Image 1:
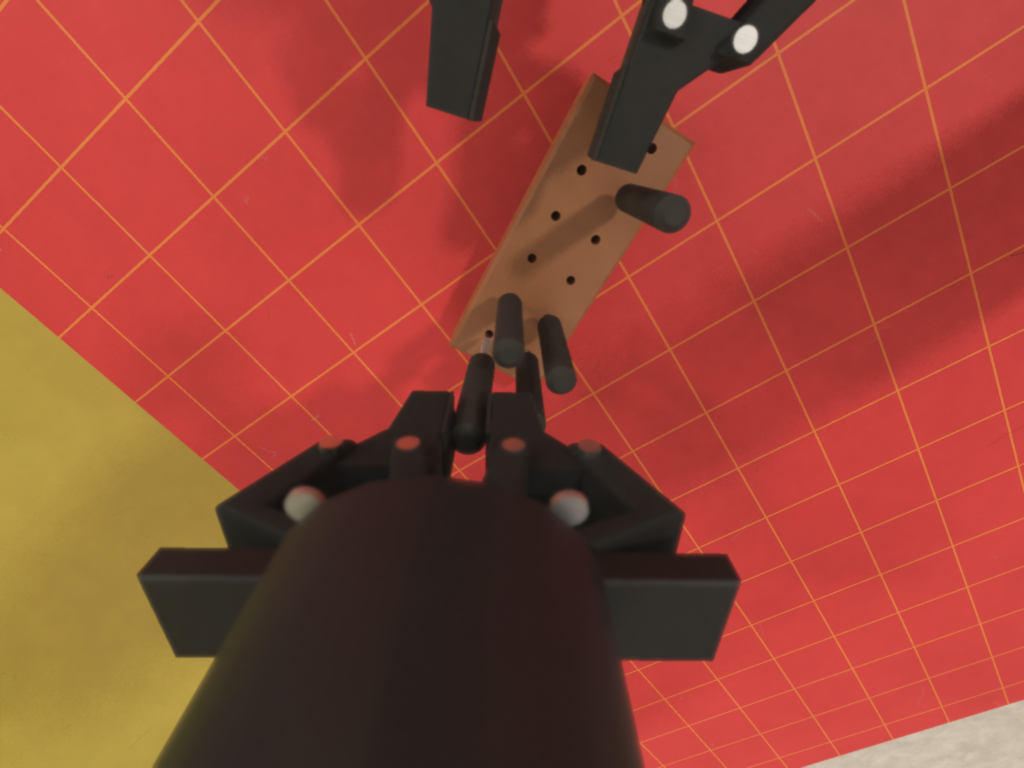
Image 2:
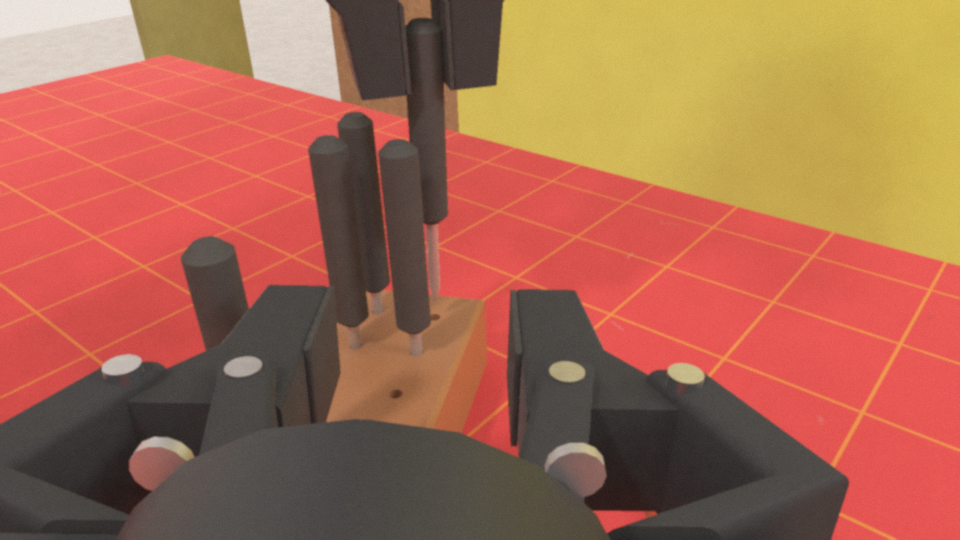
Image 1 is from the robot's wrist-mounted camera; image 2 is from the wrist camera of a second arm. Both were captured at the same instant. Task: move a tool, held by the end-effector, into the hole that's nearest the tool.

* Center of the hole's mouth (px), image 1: (489, 334)
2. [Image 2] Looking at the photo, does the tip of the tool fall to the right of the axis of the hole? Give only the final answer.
Yes
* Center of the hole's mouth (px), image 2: (434, 317)
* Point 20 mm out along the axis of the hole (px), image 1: (486, 353)
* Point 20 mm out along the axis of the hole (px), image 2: (429, 254)
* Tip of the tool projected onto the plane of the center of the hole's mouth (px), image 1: (487, 333)
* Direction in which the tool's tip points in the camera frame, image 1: [0.02, -0.42, 0.91]
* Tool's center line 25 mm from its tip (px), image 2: (431, 219)
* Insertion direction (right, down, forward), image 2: [0.02, 0.86, 0.51]
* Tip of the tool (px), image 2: (435, 300)
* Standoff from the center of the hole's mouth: 5.5 mm
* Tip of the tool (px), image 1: (487, 338)
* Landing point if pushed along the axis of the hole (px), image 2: (436, 317)
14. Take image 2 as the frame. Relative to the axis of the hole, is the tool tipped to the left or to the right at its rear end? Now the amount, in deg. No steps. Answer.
1° right
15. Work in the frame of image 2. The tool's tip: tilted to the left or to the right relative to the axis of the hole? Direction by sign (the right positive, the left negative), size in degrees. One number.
-1
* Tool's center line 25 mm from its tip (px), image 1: (482, 363)
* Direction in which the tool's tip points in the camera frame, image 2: [0.00, 0.85, 0.53]
